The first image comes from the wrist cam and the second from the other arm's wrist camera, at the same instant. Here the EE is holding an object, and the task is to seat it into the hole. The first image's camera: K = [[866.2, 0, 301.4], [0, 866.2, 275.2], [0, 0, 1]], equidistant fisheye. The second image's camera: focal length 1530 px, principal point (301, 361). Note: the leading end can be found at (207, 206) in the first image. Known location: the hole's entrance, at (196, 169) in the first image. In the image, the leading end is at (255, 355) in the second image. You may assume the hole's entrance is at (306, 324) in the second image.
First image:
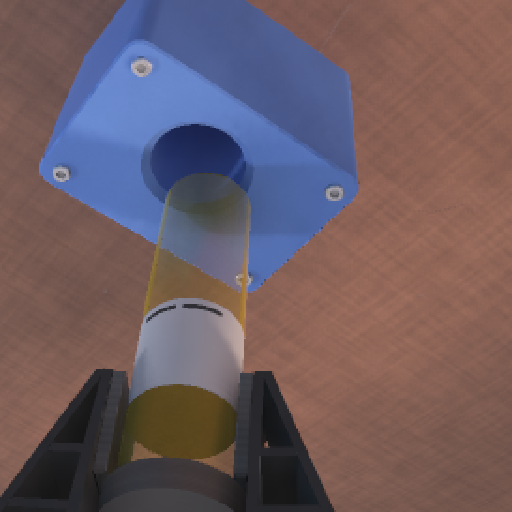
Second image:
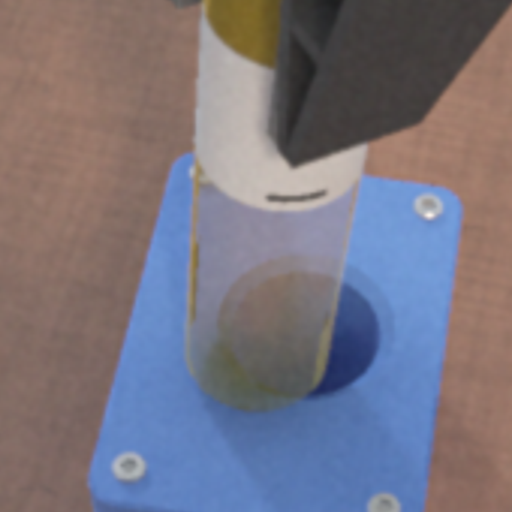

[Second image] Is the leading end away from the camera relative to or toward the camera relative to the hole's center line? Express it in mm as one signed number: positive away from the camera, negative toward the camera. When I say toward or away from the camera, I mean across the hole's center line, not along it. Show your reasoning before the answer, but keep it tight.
The second image: leading end at (255, 355), hole at (306, 324)
The first image: leading end at (207, 206), hole at (196, 169)
Let g be the gap along the axis, d the offset away from the second image's camera, and s the offset to the right in the second image
s ≈ -7.2 mm
In the second image it looks -5.0 mm out along the axis: 0.57 g + 0.82 d + 0.02 s = -5.0
In the first image it looks 8.4 mm out along the axis: 0.59 g - 0.28 d - 0.76 s = 8.4
Solving: g = 1.6 mm, d = -7.0 mm
=> -7.0

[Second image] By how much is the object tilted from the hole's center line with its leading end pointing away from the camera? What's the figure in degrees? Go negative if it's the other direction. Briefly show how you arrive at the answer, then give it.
Leading end at (255, 355)
30 mm back along its center line: (271, 224)
If it were straight, that would be at (258, 226)
The difference has a component of 3.4 px away from the camera
At about 6.11 px/mm, that's 3.4 / 6.11 = 0.6 mm
Its back end leans asin(0.6 / 30) = 1° that way, so its leading end points toward the camera
=> -1

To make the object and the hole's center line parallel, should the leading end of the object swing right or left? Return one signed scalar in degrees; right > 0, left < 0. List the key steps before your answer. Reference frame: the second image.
Leading end at (255, 355)
30 mm back along its center line: (271, 224)
If it were straight, that would be at (258, 226)
The difference has a component of 12.4 px right
At about 7.76 px/mm, that's 12.4 / 7.76 = 1.6 mm
Its back end leans asin(1.6 / 30) = 3° that way, so its leading end points left
=> 3
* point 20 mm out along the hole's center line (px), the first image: (188, 223)
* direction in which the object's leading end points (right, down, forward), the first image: [-0.01, -0.63, 0.77]
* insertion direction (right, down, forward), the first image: [0.00, -0.68, 0.74]
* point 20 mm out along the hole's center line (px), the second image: (312, 242)
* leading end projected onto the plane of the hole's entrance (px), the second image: (255, 361)
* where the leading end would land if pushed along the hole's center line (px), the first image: (208, 202)
